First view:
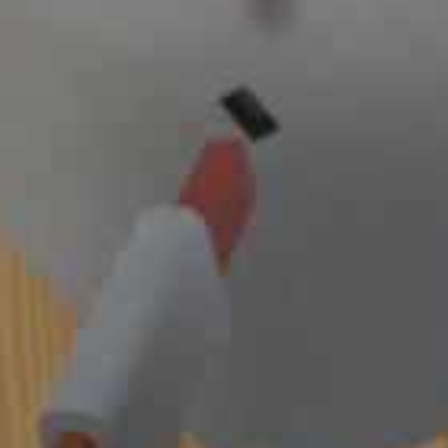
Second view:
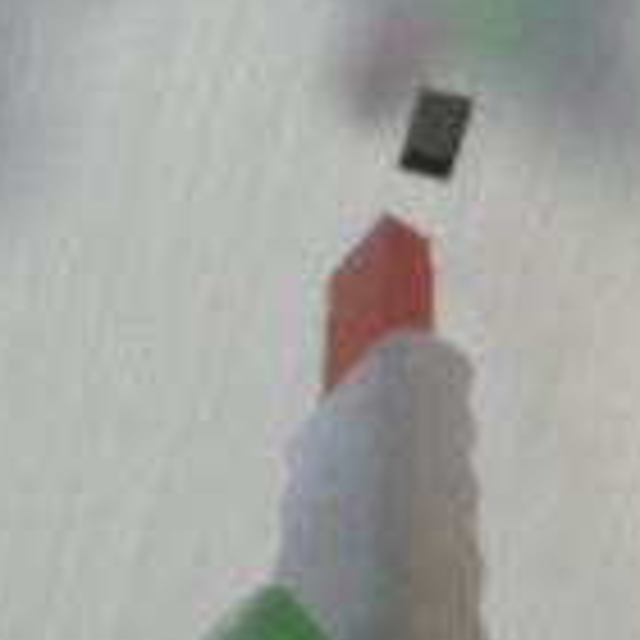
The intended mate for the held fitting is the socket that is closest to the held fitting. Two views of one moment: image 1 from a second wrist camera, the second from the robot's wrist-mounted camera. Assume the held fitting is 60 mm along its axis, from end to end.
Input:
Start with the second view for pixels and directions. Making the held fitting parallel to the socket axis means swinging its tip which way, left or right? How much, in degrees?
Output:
Right, 0.5°
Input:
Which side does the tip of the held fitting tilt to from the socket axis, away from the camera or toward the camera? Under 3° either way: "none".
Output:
Toward
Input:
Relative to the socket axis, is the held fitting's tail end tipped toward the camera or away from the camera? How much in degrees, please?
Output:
Away, 8.4°
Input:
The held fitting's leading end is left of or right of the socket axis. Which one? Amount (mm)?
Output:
Left, 4.5 mm
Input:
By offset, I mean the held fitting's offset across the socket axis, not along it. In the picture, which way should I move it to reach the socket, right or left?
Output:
right
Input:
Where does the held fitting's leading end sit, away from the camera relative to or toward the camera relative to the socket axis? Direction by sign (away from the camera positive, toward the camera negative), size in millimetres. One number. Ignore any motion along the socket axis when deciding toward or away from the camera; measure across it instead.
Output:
3.2
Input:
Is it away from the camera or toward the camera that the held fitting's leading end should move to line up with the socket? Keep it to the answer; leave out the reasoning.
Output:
Toward
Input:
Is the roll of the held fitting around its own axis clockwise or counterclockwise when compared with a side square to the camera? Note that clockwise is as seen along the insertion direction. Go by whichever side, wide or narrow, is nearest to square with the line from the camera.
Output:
Clockwise
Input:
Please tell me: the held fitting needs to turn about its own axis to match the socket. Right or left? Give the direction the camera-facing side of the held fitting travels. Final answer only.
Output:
Left
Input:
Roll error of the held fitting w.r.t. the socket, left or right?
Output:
Right
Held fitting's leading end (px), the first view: (232, 165)
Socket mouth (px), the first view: (249, 114)
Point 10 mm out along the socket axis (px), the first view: (237, 165)
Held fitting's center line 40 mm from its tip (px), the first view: (111, 434)
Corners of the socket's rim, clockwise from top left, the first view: (217, 100), (245, 86), (280, 128), (252, 142)
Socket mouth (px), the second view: (435, 135)
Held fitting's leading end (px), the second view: (380, 255)
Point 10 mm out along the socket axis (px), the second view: (437, 184)
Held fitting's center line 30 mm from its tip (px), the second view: (375, 542)
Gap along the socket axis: 16.3 mm
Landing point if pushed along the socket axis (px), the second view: (383, 168)
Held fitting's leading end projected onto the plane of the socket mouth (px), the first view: (251, 80)
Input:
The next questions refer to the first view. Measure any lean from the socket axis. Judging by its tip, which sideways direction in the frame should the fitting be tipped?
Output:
Left
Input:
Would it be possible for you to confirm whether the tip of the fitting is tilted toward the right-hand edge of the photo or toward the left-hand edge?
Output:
It is tilted toward the right-hand edge.
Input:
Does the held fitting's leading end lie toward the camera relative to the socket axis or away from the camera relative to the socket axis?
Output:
Toward
